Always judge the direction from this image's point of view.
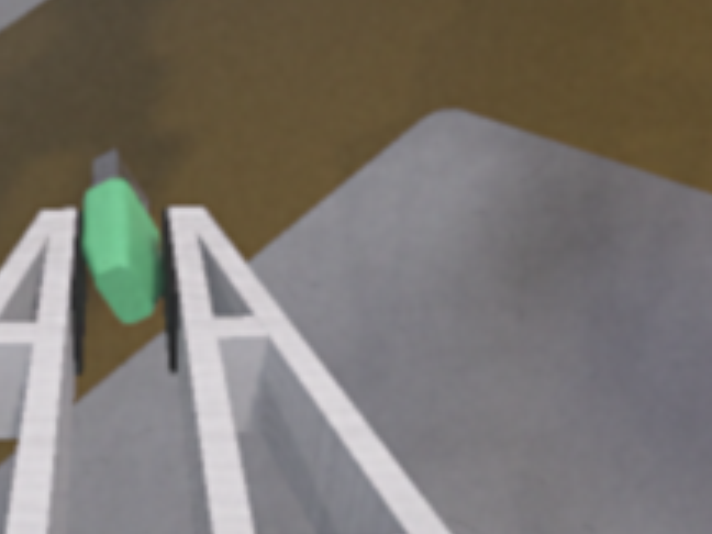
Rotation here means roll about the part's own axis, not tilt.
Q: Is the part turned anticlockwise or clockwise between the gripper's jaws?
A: Anticlockwise
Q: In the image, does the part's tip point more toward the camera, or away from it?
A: Away
